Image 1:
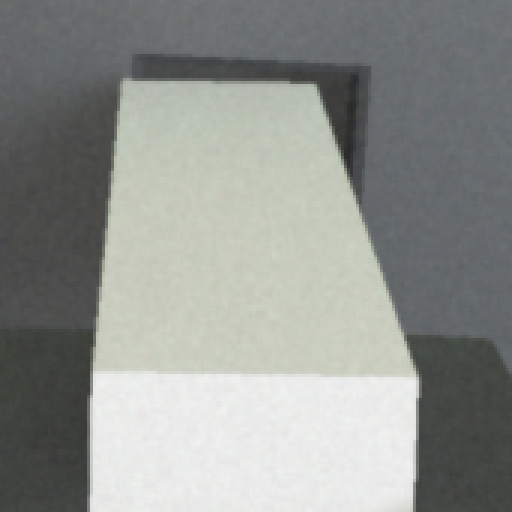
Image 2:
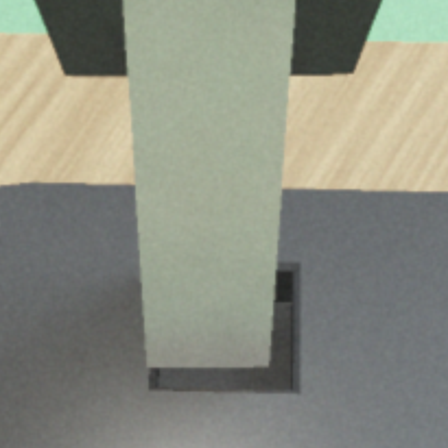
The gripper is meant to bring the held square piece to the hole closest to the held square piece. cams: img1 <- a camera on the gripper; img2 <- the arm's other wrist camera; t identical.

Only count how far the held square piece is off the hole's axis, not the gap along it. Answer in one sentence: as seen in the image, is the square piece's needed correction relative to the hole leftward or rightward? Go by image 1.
Its needed correction is rightward.
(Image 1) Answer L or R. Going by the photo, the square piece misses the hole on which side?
L
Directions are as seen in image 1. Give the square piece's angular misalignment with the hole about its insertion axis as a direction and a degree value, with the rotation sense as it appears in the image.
anticlockwise 1.9 deg
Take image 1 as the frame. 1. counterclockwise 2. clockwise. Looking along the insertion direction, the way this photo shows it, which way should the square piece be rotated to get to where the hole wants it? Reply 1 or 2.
2
